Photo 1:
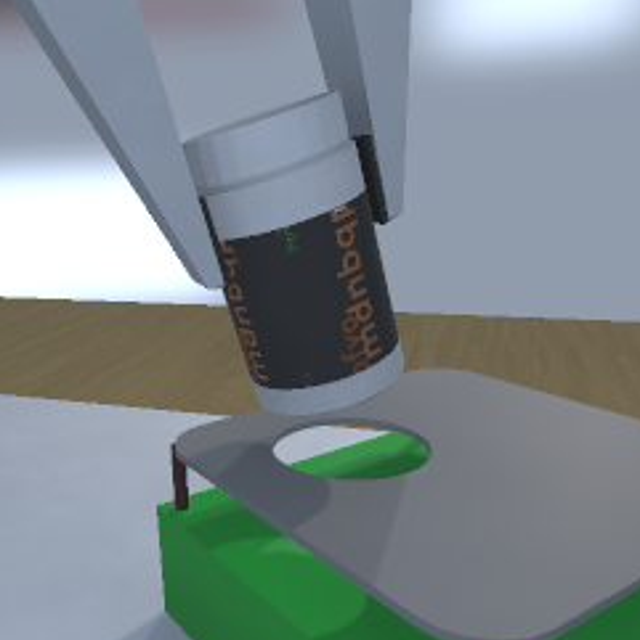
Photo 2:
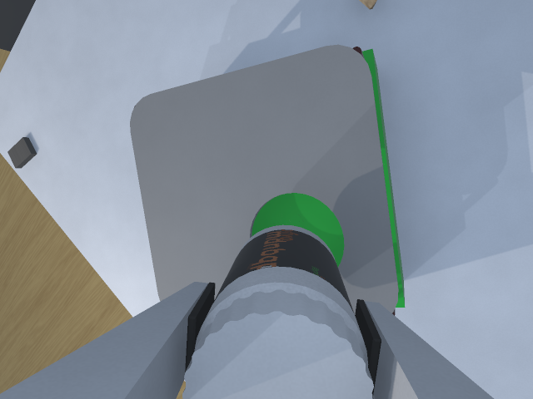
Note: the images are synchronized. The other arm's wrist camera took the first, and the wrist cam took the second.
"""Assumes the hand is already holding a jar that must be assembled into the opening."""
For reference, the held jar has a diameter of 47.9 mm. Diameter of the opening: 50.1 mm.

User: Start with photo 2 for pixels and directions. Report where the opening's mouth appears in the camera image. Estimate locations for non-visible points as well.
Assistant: (294, 241)
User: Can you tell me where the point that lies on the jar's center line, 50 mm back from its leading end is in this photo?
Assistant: (281, 328)
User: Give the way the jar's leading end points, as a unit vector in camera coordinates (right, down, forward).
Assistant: [0.08, -0.15, 0.99]
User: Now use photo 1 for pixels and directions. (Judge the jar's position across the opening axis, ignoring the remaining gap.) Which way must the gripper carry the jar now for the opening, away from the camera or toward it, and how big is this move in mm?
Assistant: Toward the camera, 9.4 mm.
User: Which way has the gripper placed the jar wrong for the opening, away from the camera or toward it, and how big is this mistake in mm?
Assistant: Away from the camera, 9.4 mm.
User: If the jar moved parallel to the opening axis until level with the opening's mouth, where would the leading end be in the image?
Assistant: (329, 434)
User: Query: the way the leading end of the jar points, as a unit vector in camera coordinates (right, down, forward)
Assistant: [0.30, 0.86, 0.41]
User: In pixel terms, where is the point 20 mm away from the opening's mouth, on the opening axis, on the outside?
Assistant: (352, 386)
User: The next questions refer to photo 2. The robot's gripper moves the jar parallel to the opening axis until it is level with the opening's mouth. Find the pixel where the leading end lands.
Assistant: (295, 263)
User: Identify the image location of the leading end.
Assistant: (285, 273)
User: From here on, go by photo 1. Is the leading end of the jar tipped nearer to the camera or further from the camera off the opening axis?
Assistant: Further
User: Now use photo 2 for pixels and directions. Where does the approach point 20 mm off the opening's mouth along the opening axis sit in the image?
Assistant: (282, 251)
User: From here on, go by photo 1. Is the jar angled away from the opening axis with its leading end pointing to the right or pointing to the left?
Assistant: Right
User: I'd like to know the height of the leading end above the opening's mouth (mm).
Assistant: 17.9 mm
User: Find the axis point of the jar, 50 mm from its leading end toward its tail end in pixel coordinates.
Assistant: (289, 234)
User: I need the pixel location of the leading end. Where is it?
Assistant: (330, 383)
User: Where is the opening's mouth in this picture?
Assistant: (350, 445)
